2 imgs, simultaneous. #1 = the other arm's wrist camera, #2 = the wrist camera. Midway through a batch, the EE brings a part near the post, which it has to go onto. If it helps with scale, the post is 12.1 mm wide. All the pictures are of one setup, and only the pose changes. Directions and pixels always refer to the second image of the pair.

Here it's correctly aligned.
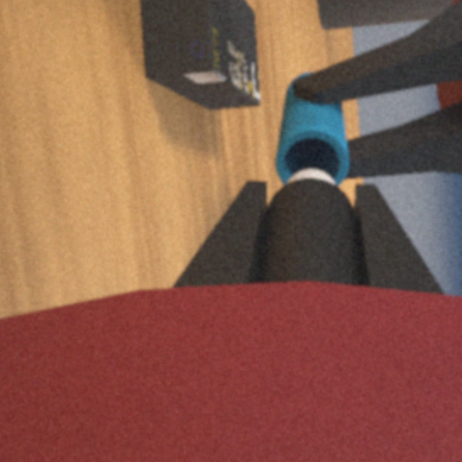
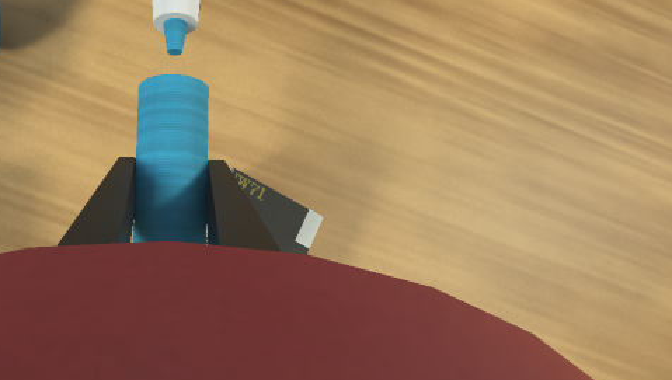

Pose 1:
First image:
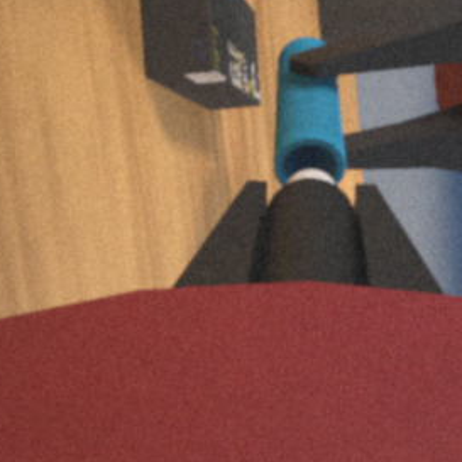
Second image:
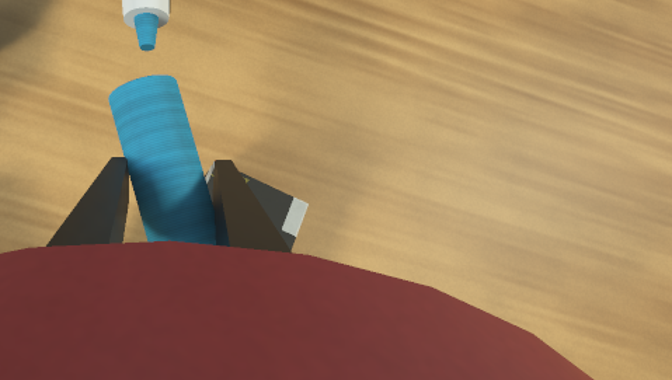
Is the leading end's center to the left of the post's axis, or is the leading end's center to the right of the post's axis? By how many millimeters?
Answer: Left, 1.5 mm
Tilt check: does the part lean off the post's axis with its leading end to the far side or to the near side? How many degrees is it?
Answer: Near side, 1.6°
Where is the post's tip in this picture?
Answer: (147, 47)

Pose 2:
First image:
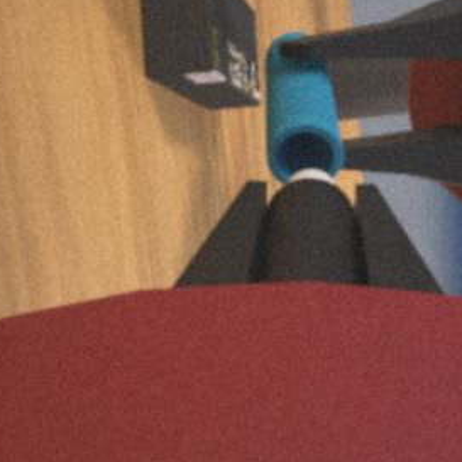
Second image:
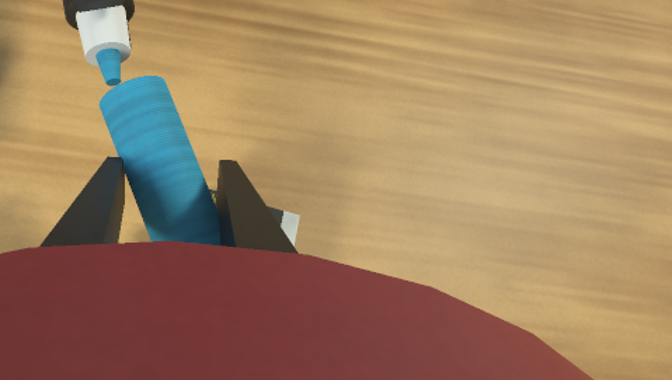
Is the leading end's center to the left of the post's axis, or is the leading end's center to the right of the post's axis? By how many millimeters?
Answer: Right, 3.8 mm
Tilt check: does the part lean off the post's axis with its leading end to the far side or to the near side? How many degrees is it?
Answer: Near side, 4.2°
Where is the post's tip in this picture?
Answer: (113, 82)

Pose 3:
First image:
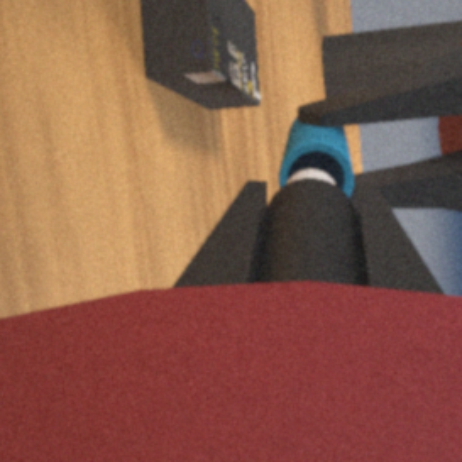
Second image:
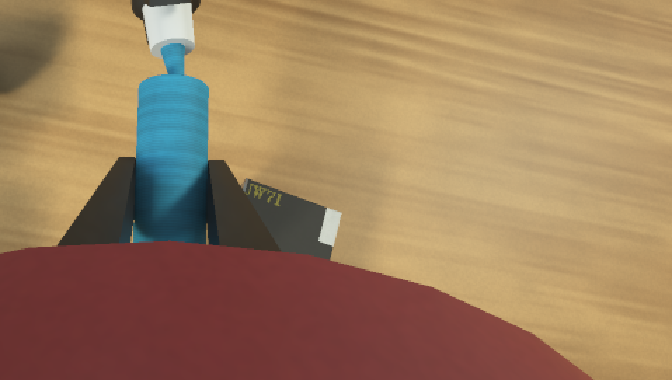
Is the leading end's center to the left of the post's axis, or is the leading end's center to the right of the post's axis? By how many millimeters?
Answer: Left, 1.0 mm
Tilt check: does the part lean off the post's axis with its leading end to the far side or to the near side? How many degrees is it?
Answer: Far side, 1.0°
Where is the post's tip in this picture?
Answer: (176, 77)

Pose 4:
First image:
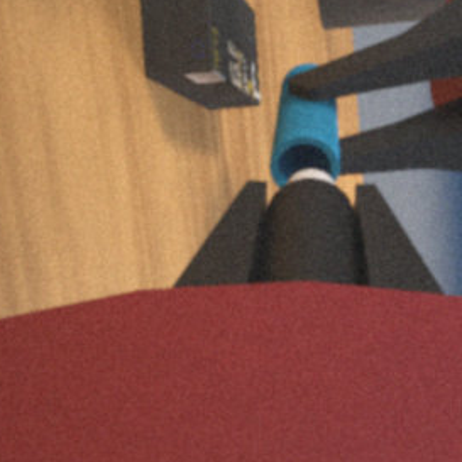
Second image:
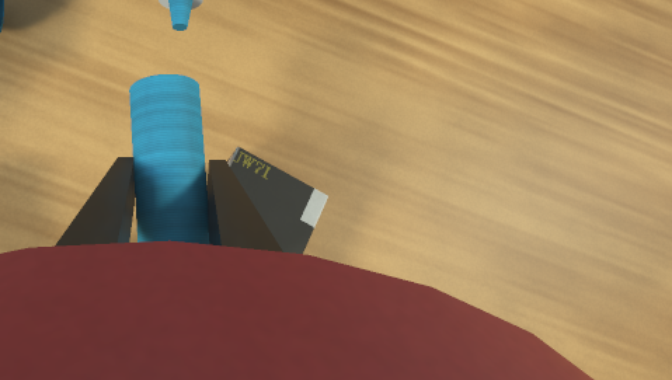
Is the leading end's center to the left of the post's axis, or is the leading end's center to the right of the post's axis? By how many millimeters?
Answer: Left, 3.3 mm
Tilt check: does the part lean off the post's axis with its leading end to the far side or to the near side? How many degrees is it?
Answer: Far side, 0.3°
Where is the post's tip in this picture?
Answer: (179, 27)

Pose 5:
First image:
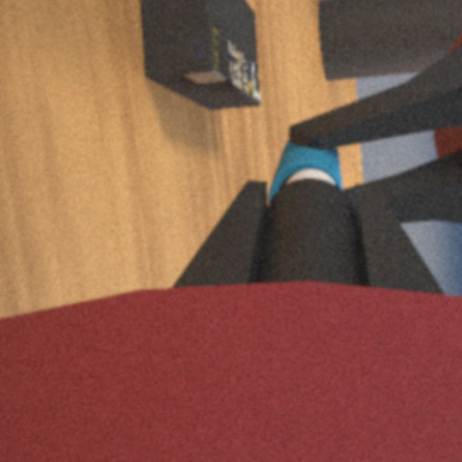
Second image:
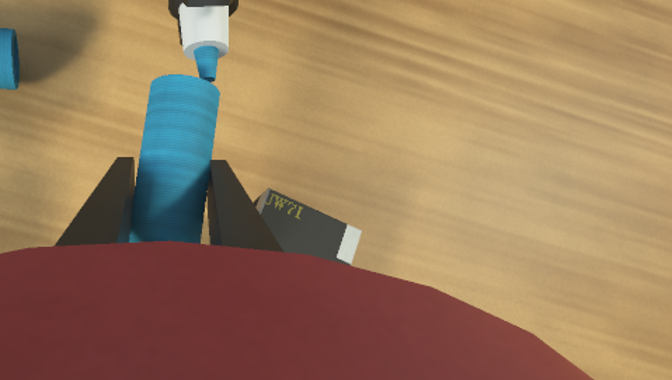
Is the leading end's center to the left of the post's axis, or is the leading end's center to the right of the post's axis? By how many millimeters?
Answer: Left, 5.5 mm
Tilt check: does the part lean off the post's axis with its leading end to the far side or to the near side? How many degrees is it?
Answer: Far side, 1.7°
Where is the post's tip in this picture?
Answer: (207, 79)
